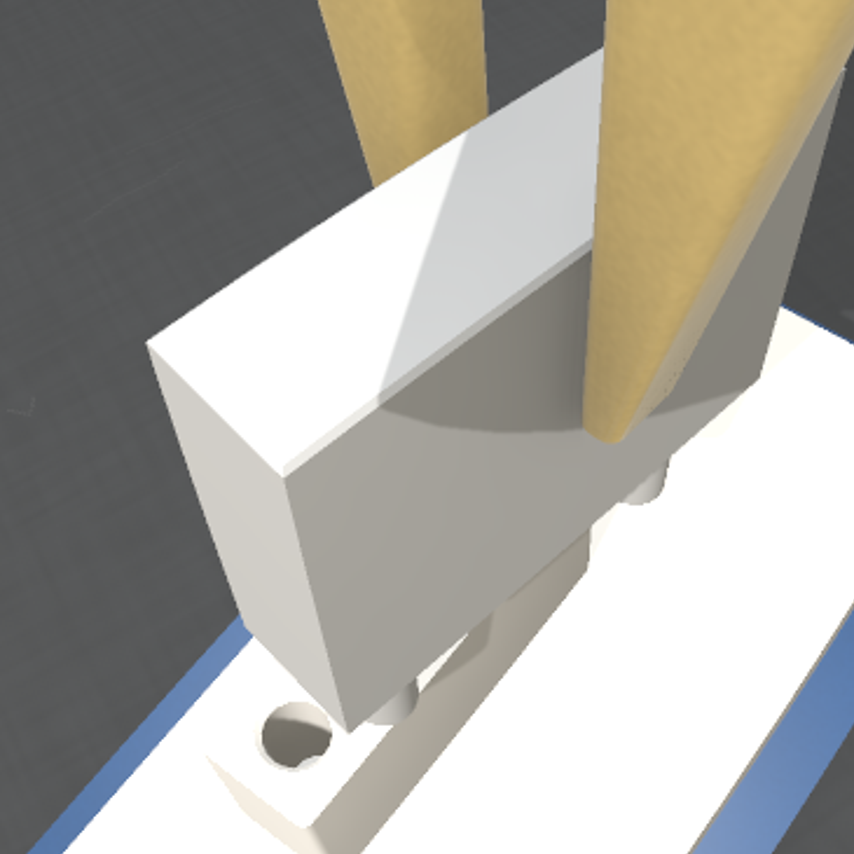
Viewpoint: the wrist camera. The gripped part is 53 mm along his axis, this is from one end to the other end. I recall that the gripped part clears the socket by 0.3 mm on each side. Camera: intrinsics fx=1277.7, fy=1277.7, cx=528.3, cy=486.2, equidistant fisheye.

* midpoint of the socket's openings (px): (403, 604)
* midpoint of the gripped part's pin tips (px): (514, 584)
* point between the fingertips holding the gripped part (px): (537, 352)
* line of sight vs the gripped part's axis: 27.8 degrees
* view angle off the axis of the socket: 27.5 degrees
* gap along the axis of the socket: 4.4 mm
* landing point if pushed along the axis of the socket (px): (515, 605)

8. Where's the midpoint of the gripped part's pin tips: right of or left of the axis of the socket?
right

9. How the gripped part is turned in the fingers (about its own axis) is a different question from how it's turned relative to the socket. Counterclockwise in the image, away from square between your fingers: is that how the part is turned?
No

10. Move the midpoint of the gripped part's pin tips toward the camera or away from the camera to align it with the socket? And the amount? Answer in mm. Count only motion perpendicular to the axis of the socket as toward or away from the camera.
away, 1.6 mm

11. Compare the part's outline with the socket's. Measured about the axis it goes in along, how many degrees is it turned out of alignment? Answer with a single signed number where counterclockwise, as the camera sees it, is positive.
-9.3 degrees

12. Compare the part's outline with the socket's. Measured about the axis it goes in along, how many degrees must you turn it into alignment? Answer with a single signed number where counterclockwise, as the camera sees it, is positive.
+9.3 degrees
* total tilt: 2.2 degrees
